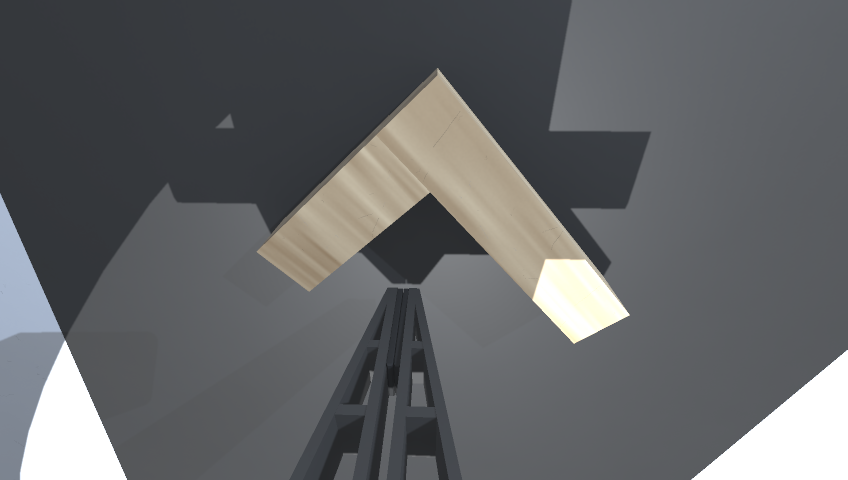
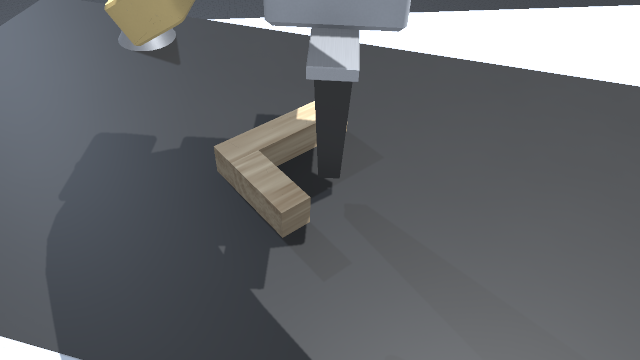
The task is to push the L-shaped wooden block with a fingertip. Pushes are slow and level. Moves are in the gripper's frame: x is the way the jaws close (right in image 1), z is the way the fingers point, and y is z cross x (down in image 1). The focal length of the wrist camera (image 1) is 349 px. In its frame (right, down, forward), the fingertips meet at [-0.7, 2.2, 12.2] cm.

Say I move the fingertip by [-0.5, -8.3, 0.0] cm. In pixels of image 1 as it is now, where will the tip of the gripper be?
[372, 23]

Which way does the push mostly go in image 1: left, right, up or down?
up

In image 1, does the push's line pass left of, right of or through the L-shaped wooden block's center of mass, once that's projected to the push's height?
Left of it

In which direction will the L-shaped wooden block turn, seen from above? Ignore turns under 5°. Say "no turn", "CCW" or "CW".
CW
